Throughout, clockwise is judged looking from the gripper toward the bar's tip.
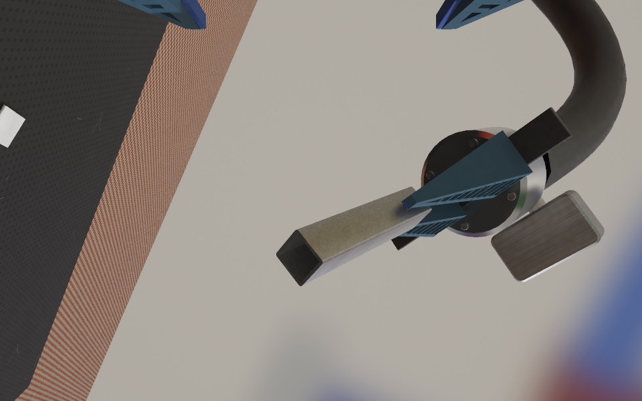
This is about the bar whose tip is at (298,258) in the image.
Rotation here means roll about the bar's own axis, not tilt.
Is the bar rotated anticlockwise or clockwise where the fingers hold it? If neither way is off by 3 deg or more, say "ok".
clockwise

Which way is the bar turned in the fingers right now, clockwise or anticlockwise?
clockwise

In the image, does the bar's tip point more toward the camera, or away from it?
toward
